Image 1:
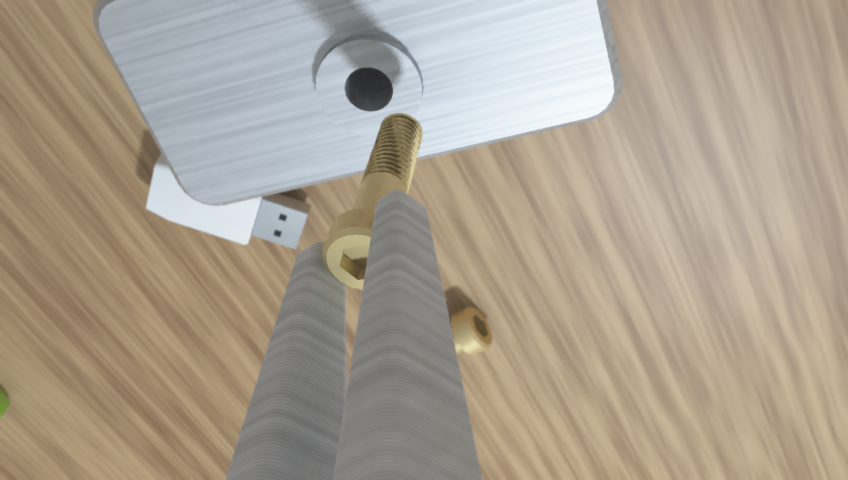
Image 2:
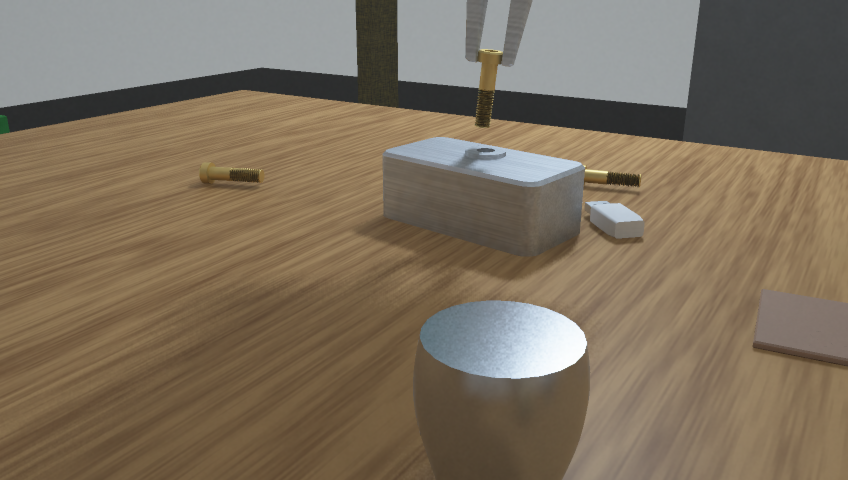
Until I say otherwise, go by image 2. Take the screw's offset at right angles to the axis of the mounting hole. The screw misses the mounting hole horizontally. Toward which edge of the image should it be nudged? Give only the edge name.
right
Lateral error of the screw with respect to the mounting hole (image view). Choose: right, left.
Left
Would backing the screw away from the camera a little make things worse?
Yes
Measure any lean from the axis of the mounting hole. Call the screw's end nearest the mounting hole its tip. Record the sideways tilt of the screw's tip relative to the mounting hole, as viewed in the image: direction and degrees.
Left, 5°
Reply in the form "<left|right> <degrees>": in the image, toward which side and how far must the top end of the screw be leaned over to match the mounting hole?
left 5
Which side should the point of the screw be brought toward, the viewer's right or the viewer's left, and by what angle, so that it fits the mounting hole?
The viewer's right, 5°
